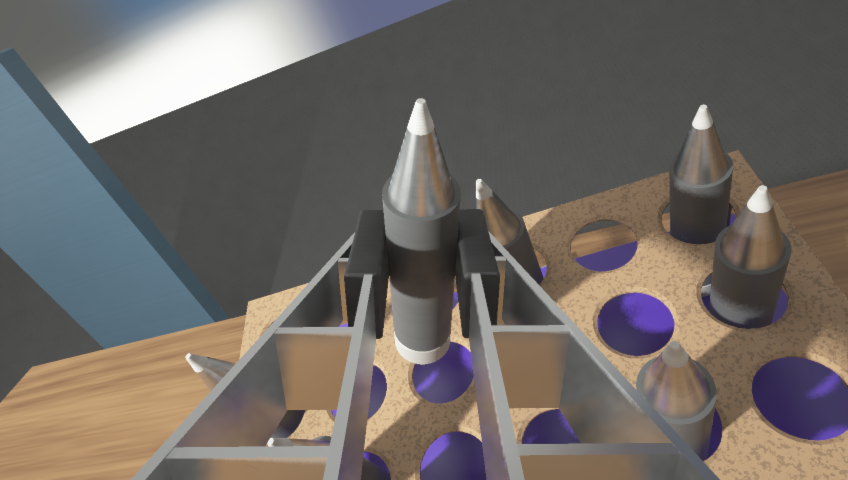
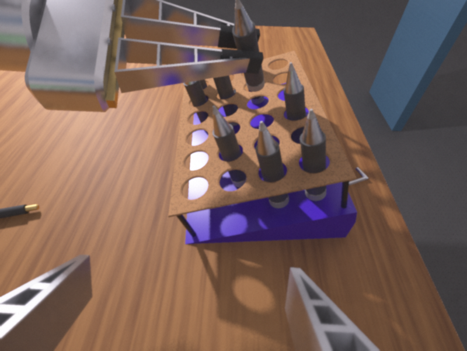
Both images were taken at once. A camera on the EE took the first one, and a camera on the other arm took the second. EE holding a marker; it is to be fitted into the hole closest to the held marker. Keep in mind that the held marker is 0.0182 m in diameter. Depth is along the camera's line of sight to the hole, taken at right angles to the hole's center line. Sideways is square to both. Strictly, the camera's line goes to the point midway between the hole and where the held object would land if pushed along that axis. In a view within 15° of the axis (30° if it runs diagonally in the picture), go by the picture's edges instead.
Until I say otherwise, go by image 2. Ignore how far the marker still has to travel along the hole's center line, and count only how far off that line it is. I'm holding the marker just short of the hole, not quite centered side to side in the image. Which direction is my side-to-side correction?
Leftward.
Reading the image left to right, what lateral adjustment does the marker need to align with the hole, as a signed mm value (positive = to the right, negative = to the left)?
-1.9 mm
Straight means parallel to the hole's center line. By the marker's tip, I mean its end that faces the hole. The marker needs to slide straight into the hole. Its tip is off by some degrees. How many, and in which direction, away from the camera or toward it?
21 degrees, away from the camera.
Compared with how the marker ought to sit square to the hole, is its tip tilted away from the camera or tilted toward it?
Away from the camera
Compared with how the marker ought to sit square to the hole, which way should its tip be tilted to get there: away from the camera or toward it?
Toward it
